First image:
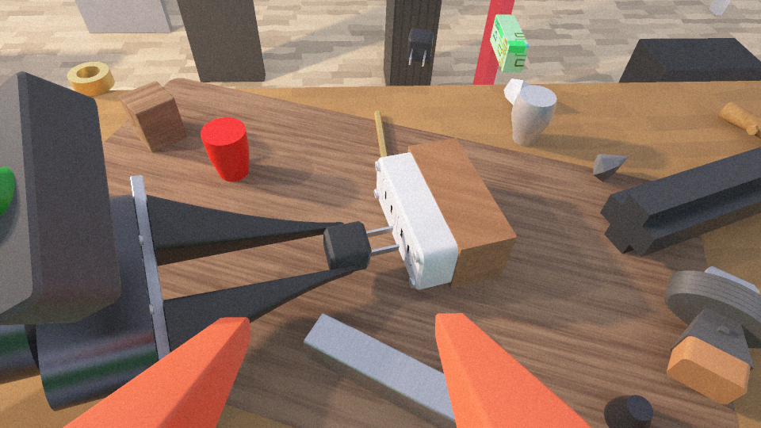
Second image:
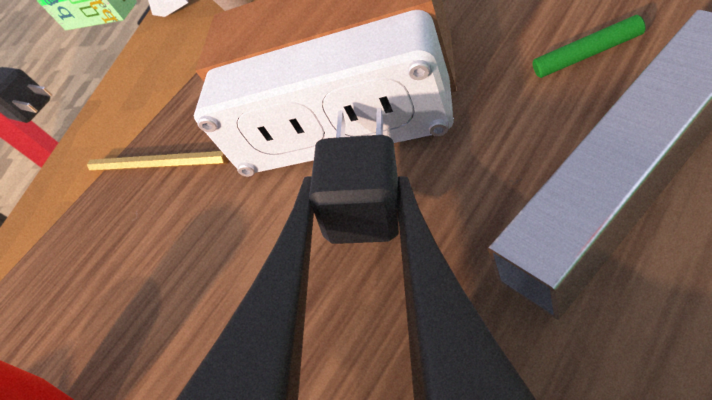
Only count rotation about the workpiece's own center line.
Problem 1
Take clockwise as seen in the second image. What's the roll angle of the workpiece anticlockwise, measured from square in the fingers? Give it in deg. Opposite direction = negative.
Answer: 8
